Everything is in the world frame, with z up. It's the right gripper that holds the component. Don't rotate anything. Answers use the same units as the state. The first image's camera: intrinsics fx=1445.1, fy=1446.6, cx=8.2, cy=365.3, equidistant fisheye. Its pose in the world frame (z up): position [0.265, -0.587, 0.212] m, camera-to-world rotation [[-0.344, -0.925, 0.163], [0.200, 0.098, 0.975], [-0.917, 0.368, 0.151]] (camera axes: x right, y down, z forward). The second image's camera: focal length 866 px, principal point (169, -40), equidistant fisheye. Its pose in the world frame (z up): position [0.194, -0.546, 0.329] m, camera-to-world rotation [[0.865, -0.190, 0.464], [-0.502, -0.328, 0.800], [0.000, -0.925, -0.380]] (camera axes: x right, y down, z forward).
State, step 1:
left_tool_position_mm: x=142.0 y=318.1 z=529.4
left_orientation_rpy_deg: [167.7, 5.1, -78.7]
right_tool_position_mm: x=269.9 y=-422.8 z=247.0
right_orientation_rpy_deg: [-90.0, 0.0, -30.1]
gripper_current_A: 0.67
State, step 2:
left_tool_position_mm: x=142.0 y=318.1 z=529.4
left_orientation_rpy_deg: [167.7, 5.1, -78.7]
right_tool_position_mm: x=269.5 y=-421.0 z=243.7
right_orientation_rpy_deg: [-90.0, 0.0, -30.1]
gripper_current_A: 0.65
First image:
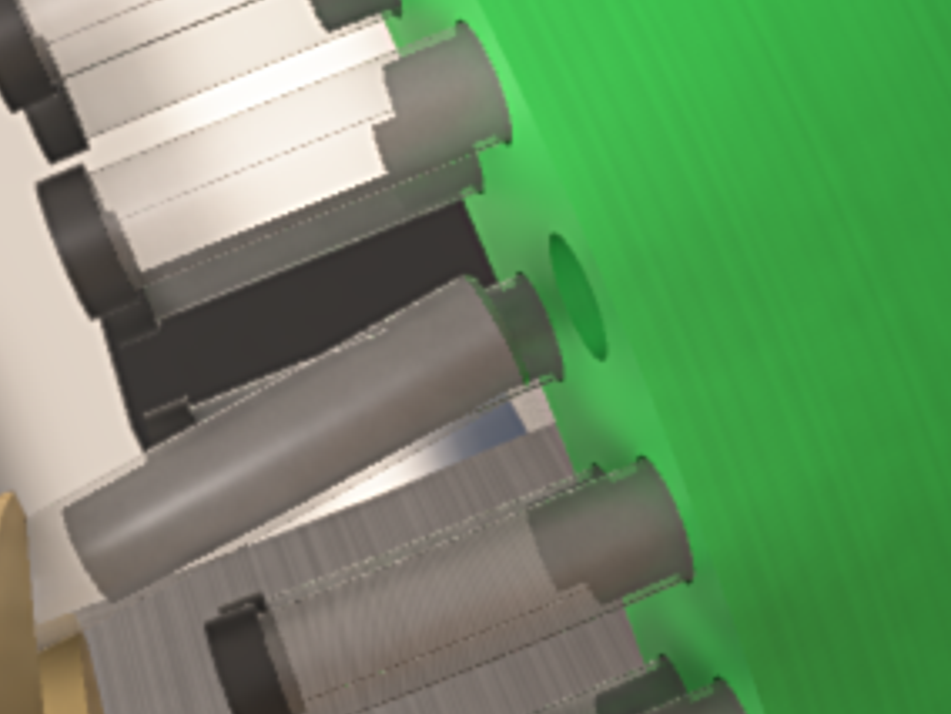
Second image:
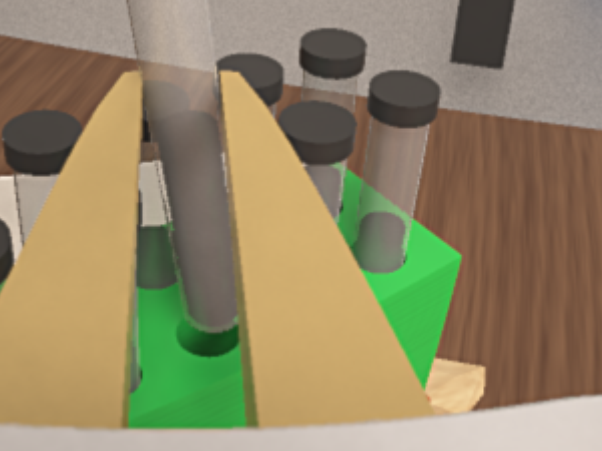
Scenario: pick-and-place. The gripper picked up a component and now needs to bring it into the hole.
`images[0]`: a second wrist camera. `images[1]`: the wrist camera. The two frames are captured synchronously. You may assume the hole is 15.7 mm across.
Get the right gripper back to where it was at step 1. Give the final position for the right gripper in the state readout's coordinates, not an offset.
x=269.9 y=-422.8 z=247.0
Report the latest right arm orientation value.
[-90.0, 0.0, -30.1]
